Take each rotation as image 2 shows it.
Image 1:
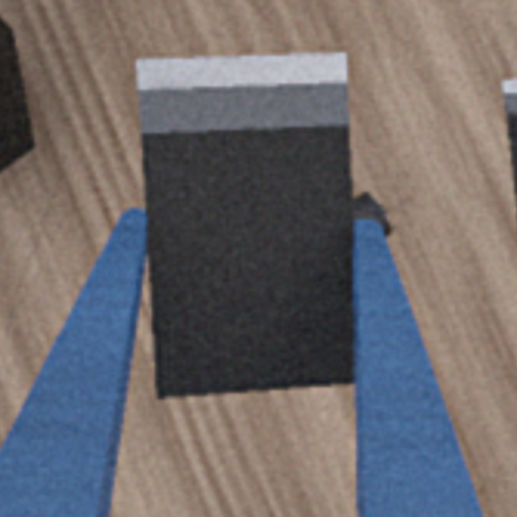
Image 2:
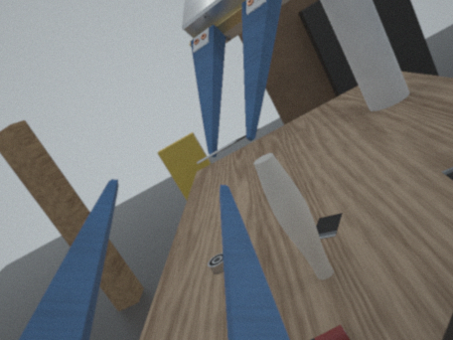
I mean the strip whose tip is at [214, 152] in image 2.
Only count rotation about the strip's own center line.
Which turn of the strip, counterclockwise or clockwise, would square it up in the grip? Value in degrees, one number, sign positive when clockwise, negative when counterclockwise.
5
